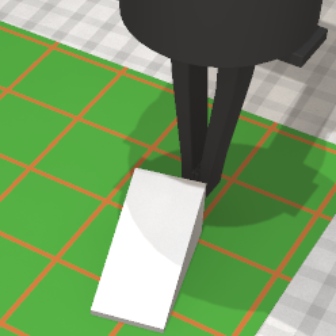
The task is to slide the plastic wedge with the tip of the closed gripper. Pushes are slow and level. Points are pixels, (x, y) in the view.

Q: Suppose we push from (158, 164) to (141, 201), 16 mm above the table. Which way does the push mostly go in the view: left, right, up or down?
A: down

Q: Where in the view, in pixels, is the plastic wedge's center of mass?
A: (154, 241)

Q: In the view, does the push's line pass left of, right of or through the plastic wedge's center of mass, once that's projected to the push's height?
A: Left of it

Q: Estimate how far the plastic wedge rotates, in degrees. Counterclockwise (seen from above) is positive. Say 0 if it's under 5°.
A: 7
